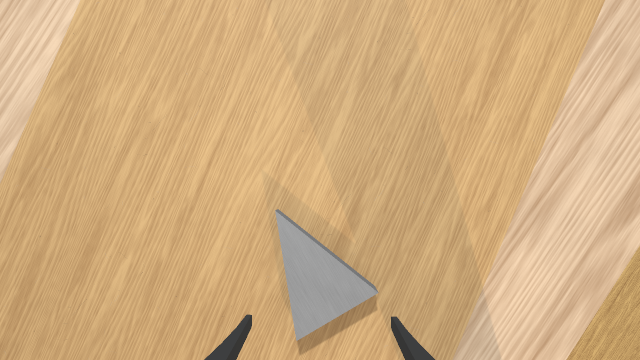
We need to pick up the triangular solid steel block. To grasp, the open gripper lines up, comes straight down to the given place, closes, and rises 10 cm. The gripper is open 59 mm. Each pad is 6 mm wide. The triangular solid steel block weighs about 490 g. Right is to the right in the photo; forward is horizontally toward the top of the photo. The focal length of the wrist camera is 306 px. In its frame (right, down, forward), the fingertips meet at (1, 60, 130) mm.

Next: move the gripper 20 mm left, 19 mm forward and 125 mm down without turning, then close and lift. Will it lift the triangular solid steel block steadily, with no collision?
No.

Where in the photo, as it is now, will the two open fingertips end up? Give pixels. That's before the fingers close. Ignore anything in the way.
(262, 229) and (332, 230)
